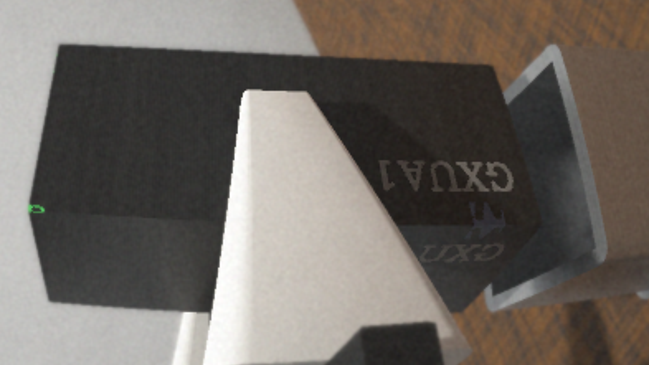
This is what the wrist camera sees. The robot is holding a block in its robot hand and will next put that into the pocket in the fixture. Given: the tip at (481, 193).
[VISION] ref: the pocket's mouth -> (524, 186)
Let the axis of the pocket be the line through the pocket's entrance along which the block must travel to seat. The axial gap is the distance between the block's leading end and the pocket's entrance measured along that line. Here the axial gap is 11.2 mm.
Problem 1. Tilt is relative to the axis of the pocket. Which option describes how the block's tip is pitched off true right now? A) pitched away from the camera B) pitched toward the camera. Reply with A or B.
B
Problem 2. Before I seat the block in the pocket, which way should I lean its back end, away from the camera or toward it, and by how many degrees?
Toward the camera, by 4.7 degrees.
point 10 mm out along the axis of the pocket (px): (485, 188)
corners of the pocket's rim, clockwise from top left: (468, 140), (552, 60), (595, 248), (492, 296)
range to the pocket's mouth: 15.2 cm
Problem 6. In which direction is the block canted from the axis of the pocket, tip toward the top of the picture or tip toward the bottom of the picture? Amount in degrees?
down, 1.3°
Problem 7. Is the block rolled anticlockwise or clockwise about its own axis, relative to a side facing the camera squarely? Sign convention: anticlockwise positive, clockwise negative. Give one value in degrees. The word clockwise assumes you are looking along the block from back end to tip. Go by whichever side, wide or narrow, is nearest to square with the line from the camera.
+33.2
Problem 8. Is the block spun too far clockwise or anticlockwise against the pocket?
anticlockwise
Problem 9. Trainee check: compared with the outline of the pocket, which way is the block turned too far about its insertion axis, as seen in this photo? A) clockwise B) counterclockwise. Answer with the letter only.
B
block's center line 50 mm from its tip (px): (237, 188)
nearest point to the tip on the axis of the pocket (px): (480, 188)
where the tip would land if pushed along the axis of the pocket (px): (525, 191)
